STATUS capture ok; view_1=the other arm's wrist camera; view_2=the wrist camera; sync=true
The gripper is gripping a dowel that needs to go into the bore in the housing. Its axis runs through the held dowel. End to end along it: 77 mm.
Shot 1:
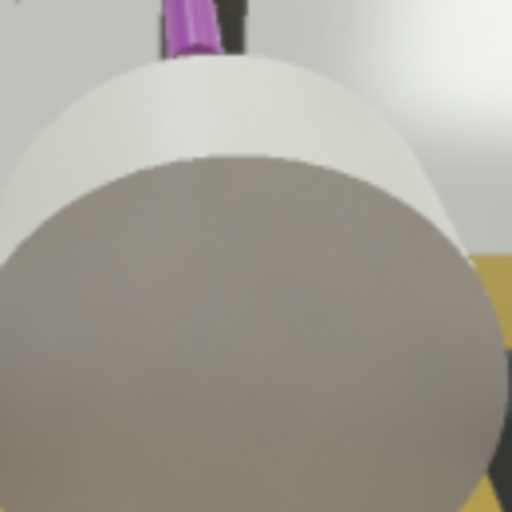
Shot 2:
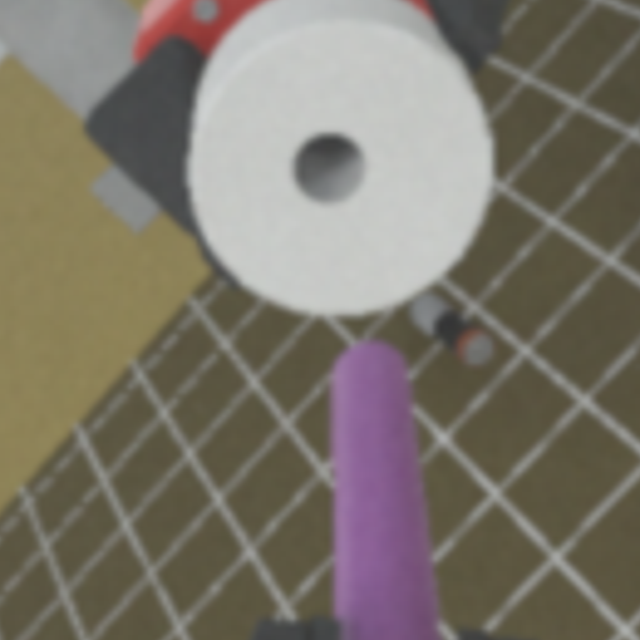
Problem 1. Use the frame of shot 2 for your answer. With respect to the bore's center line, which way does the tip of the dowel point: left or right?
Right
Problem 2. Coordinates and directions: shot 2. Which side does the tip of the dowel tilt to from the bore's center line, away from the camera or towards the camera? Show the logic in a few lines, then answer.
If it were straight, the dowel would be seen about 26° from end-on
It's seen about 21° from end-on
Its rear end leans 26 - 21 = 5° towards the camera, so its tip points away from the camera
Answer: Away
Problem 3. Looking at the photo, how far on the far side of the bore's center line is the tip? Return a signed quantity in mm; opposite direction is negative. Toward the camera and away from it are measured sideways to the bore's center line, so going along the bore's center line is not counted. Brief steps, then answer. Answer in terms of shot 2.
Shot 2: tip at (370, 377), bore at (329, 168)
Shot 1: tip at (197, 70), bore at (218, 244)
Let g be the gap along the axis, d the offset away from shot 2's camera, and s the offset to the right in shot 2
s ≈ 1.2 mm
In shot 2 it looks 21.1 mm out along the axis: 0.31 g + 0.95 d - 0.01 s = 21.1
In shot 1 it looks 24.0 mm out along the axis: 0.45 g - 0.82 d - 0.36 s = 24.0
Solving: g = 59.4 mm, d = 2.8 mm
Answer: 2.8
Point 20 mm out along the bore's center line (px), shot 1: (208, 160)
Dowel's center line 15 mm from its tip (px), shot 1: (191, 29)
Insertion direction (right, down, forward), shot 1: [-0.07, 0.43, -0.90]
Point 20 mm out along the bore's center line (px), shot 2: (336, 220)
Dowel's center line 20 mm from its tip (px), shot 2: (376, 458)
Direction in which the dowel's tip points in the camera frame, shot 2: [0.04, -0.45, 0.89]
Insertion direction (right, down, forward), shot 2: [-0.01, -0.52, 0.86]
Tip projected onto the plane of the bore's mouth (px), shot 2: (341, 186)
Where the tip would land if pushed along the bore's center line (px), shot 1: (222, 273)
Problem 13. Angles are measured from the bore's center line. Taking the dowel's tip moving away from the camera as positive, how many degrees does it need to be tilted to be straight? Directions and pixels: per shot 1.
-5°
